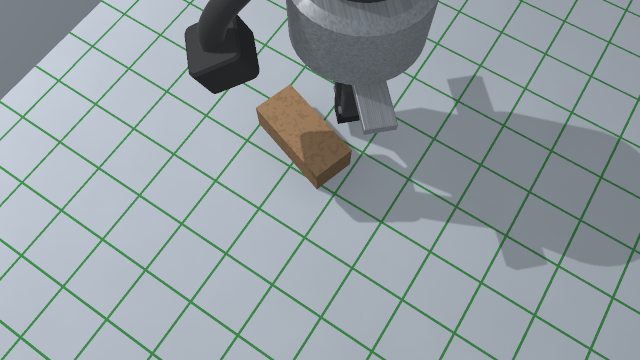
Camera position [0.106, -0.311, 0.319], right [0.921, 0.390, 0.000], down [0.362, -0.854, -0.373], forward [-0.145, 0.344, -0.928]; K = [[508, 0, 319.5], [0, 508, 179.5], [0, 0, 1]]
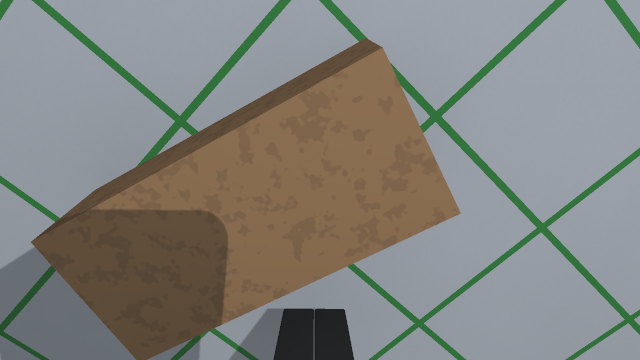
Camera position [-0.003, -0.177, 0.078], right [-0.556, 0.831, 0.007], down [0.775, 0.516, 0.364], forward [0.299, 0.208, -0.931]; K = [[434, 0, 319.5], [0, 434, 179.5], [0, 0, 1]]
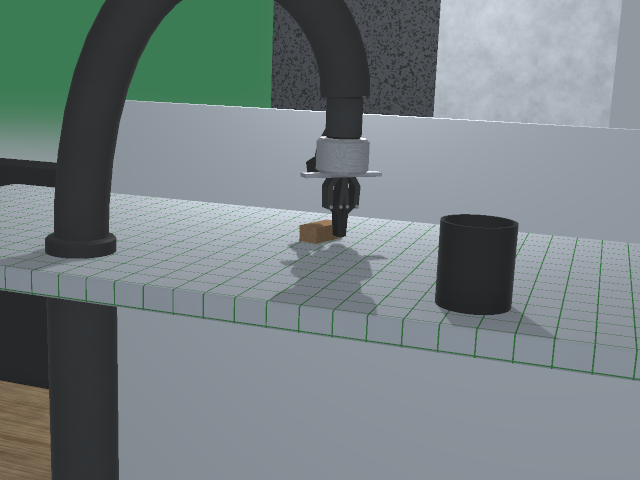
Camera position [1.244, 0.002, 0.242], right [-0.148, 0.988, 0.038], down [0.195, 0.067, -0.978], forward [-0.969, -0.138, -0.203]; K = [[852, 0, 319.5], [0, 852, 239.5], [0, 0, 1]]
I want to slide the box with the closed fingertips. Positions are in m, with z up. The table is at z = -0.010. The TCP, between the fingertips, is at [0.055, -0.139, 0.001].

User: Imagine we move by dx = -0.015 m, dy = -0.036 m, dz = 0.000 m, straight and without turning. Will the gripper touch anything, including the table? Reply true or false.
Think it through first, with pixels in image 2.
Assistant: Path of the gripper's tip: [314, 341] to [203, 210]
Height above the table: 0.011 m to 0.011 m
After 0.010 m, a finger hits the box at [244, 312].
Answer: true
